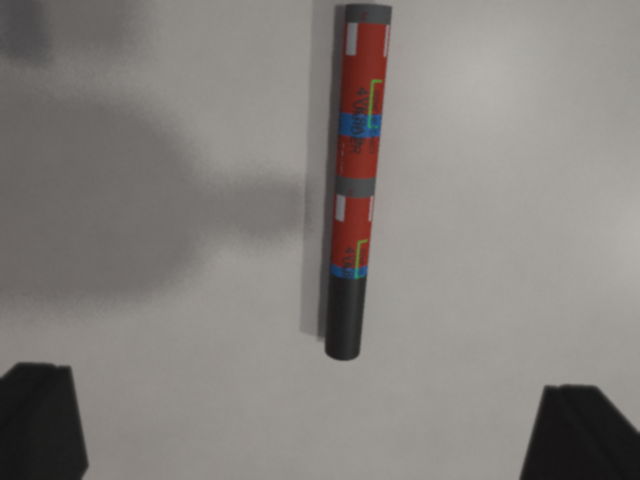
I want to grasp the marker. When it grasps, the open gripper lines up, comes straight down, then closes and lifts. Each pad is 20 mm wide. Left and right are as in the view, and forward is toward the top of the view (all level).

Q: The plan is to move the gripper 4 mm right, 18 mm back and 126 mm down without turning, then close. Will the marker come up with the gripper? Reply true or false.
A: true

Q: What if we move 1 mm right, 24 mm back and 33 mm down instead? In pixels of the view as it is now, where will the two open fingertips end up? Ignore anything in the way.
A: (167, 399) and (462, 411)

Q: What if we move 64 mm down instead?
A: (187, 256) and (439, 267)
